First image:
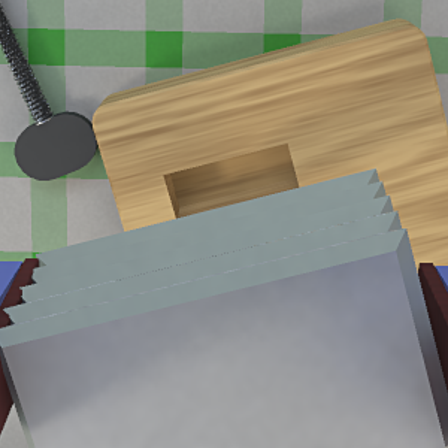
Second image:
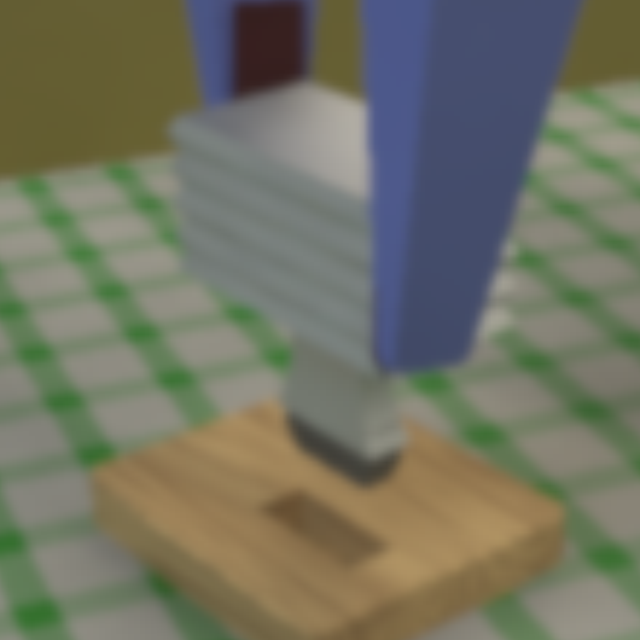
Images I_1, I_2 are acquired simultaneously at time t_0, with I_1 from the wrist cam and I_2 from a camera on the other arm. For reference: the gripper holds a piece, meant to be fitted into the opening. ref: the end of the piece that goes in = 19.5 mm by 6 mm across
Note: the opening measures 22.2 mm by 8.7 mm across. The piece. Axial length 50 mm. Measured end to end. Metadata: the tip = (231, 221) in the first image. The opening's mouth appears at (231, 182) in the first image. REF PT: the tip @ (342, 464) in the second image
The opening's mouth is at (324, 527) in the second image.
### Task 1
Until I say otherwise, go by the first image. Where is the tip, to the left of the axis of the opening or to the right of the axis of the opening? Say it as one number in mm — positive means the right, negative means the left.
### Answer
+0.2
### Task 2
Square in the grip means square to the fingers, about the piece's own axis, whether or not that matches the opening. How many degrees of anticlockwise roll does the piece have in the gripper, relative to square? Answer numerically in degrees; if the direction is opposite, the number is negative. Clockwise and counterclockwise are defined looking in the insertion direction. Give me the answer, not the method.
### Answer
+16
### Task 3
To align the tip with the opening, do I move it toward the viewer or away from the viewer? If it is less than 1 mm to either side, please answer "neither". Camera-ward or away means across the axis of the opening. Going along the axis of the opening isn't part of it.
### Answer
Toward
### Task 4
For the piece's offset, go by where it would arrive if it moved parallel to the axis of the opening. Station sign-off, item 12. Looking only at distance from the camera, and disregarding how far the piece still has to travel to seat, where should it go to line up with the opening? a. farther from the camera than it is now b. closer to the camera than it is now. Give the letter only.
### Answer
b
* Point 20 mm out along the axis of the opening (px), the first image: (229, 225)
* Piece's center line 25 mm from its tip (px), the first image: (228, 290)
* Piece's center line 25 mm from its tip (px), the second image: (340, 309)
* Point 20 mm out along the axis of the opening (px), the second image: (321, 409)
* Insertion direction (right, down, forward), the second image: [0.02, 0.86, 0.51]
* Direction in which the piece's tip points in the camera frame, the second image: [0.02, 0.86, 0.51]
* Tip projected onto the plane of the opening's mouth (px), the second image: (343, 522)
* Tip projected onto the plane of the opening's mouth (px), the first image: (232, 200)
